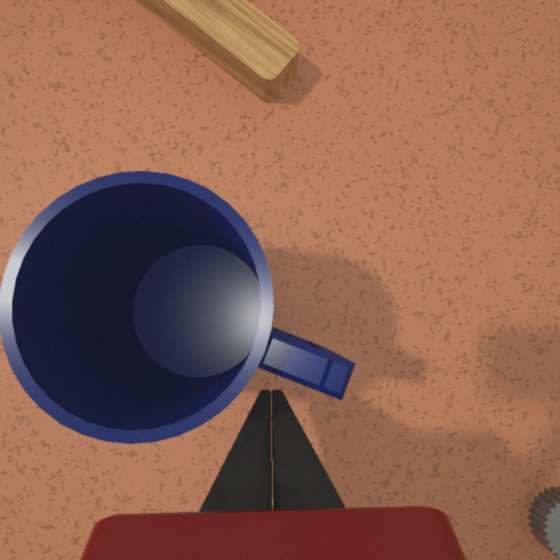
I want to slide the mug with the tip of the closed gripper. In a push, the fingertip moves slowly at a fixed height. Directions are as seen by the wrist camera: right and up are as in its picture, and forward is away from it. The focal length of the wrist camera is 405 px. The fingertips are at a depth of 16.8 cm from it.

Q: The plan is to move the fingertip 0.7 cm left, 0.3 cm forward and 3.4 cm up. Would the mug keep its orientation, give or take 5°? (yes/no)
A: no
